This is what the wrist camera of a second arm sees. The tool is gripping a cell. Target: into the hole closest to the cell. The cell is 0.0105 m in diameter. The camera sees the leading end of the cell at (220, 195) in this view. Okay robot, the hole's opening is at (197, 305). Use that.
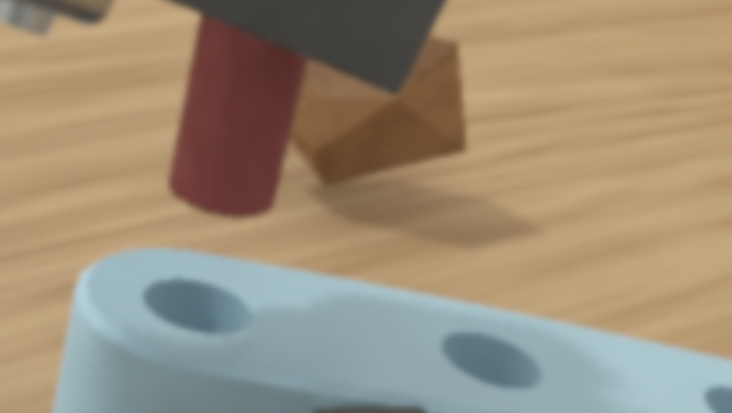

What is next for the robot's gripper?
It's lined up and straight, so guide it straight in.
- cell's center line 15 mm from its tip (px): (250, 52)
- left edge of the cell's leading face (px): (169, 184)
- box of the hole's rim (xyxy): [143, 278, 251, 334]
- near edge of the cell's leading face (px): (215, 216)
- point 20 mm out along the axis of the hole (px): (240, 124)
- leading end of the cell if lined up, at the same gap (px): (223, 196)
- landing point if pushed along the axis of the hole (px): (194, 305)
